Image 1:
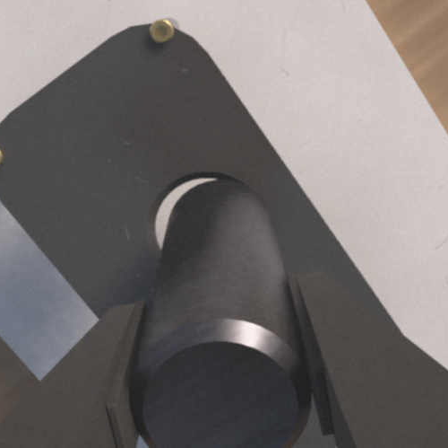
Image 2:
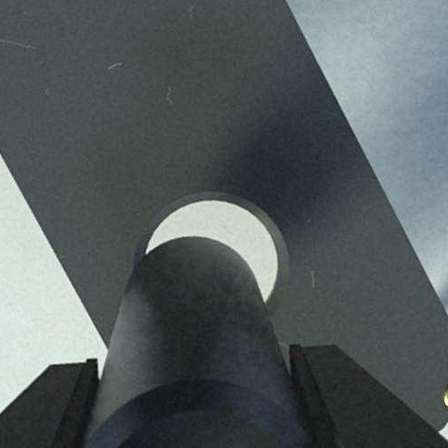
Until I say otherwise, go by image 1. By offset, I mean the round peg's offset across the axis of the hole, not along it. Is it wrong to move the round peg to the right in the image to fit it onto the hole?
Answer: Yes
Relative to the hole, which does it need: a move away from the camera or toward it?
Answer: away
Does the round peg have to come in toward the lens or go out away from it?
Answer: out
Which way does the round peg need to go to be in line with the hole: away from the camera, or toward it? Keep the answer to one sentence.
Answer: It needs to go away from the camera.
